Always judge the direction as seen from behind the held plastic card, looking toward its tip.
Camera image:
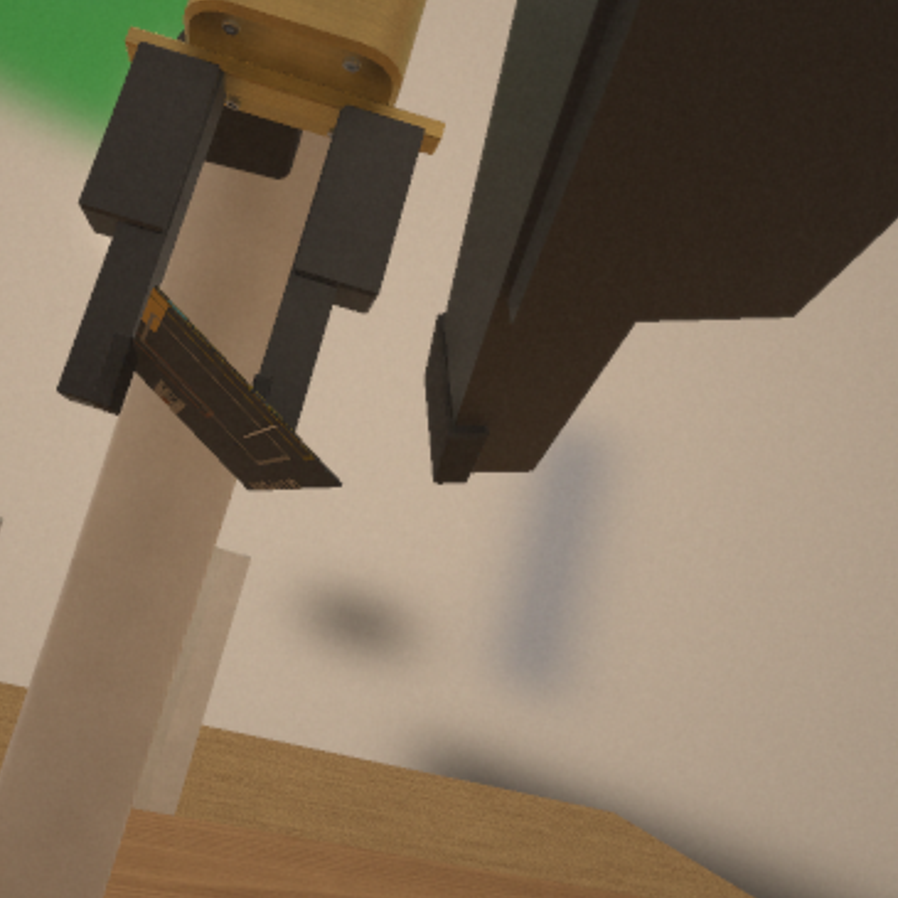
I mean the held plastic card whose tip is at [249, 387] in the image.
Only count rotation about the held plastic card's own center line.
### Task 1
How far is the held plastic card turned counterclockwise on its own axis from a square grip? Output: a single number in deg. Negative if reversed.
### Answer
28
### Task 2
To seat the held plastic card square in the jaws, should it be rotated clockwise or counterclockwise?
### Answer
Clockwise
